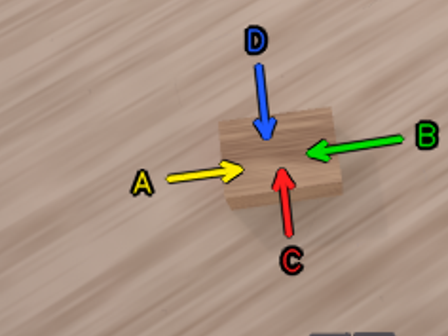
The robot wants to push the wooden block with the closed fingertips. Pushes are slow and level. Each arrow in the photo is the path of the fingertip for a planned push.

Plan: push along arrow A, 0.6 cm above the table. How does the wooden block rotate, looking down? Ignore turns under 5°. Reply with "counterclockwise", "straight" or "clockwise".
straight
